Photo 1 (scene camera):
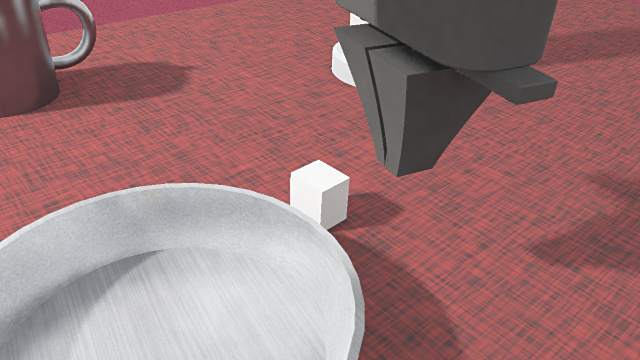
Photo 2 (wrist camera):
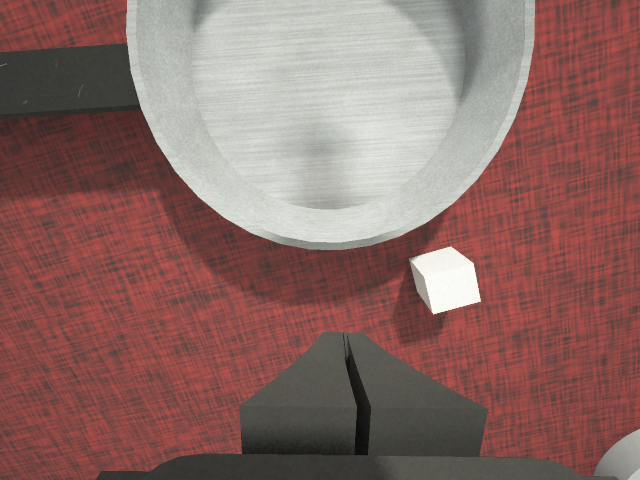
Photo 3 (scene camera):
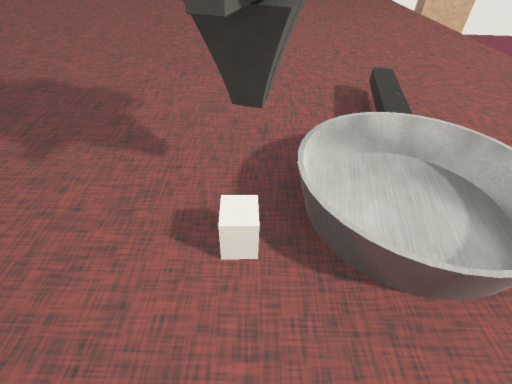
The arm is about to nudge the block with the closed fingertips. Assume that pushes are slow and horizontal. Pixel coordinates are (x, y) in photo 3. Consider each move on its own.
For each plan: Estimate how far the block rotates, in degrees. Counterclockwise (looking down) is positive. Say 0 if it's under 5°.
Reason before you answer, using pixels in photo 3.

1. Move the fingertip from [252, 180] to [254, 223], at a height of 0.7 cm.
Center of mass: [239, 227]
Looking along the push, its line passes 0.9 cm left of the center of mass.
Pushing on the left turns it clockwise.
Answer: -19

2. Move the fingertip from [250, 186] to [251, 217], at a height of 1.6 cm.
Center of mass: [239, 227]
Looking along the push, its line passes 0.7 cm left of the center of mass.
Pushing on the left turns it clockwise.
Answer: -18

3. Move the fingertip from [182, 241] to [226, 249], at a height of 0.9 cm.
Center of mass: [239, 227]
Looking along the push, its line passes 1.3 cm right of the center of mass.
Pushing on the right turns it counterclockwise.
Answer: 27
